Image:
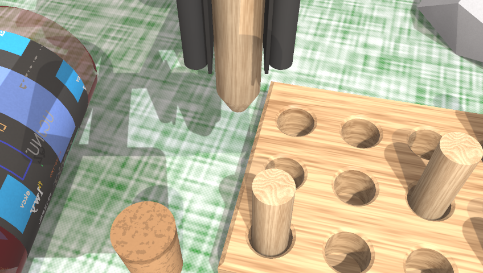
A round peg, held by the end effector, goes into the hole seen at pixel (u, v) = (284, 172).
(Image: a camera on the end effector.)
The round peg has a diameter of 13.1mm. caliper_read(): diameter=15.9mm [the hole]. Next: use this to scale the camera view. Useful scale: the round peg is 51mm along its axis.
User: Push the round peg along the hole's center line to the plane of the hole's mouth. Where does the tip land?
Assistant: [241, 181]
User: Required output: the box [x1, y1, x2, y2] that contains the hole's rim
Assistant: [264, 155, 304, 189]
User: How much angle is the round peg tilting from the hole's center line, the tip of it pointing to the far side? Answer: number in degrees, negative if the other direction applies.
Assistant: 0
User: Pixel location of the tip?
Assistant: [238, 105]
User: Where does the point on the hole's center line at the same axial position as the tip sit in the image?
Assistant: [292, 94]
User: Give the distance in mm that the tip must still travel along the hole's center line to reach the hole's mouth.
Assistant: 43.9 mm
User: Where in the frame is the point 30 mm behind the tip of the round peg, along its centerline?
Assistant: [238, 28]
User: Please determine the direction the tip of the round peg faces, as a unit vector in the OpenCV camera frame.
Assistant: [0.00, 0.61, 0.79]
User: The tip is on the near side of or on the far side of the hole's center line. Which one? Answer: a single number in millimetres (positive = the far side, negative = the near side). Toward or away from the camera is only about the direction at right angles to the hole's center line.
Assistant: -5.1
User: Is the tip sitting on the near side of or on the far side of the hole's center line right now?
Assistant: Near side
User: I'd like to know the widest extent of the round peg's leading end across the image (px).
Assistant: 18 px
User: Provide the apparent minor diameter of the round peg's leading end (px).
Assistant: 14 px
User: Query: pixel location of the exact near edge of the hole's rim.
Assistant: [284, 189]
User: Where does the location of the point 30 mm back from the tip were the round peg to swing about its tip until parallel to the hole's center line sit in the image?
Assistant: [235, 27]
